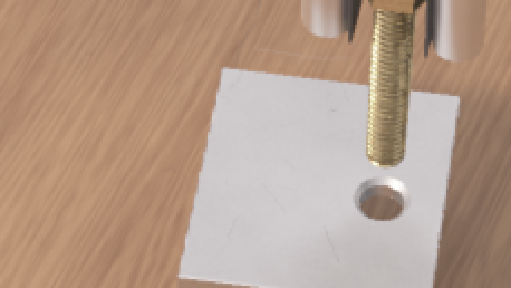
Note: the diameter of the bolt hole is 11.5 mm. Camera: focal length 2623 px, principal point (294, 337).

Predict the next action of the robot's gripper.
It's lined up and straight, so guide it straight in.

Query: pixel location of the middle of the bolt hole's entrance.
(382, 199)

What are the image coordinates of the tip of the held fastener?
(385, 153)

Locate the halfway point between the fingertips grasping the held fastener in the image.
(392, 30)

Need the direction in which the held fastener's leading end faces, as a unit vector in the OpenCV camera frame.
[-0.02, 0.58, 0.81]

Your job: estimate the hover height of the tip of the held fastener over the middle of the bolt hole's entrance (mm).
17.6 mm

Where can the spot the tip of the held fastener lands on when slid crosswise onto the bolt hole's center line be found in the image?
(385, 153)

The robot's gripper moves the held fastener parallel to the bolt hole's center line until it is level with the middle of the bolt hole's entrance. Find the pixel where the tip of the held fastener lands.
(382, 199)

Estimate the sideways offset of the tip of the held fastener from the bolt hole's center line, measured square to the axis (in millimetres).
0.0 mm

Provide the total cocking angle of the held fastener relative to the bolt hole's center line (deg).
0.0 degrees
